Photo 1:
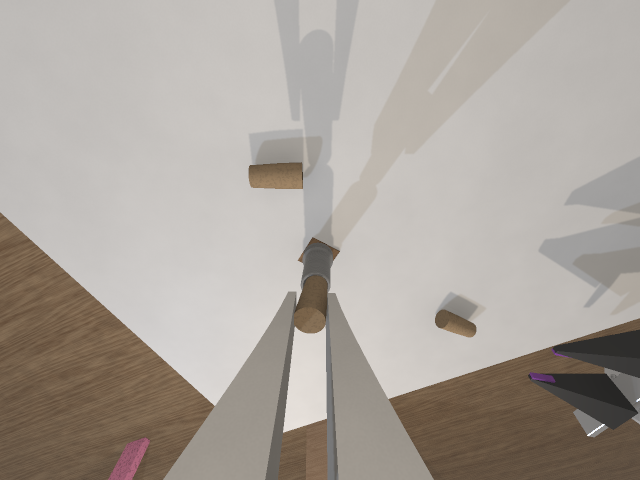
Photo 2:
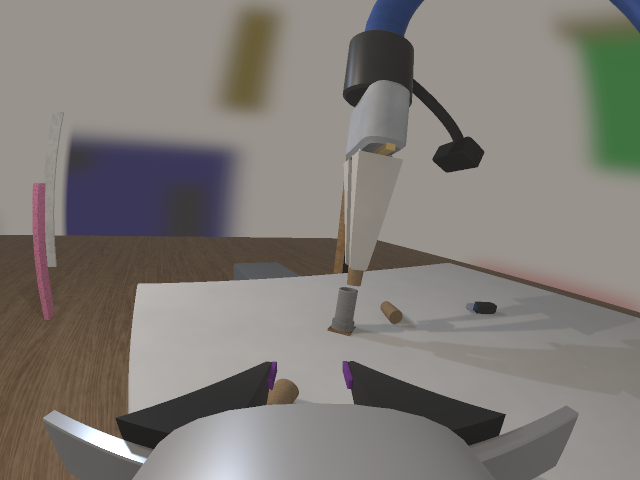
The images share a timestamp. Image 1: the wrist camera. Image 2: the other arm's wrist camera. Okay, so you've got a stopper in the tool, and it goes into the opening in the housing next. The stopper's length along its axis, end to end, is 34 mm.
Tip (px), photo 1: (316, 285)
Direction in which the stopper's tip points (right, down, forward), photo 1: [0.08, -0.42, 0.91]
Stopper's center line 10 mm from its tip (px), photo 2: (355, 275)
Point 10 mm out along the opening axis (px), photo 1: (314, 295)
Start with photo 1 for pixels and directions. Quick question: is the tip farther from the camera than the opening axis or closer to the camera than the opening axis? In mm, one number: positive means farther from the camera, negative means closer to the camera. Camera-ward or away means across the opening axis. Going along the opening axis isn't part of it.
-4.5
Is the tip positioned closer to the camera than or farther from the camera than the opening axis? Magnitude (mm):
4.5 mm closer
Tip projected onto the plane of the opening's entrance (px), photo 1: (316, 280)
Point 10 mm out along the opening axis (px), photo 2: (350, 280)
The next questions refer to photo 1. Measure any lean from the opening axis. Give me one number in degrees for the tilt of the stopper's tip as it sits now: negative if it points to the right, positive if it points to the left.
-4°
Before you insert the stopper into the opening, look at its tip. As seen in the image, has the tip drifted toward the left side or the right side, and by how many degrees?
The right side, 4 degrees
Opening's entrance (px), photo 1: (315, 286)
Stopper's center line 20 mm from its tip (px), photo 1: (312, 304)
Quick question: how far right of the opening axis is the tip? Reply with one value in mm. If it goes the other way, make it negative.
0.5
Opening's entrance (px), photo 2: (348, 289)
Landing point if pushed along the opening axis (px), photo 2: (352, 290)
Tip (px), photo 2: (353, 284)
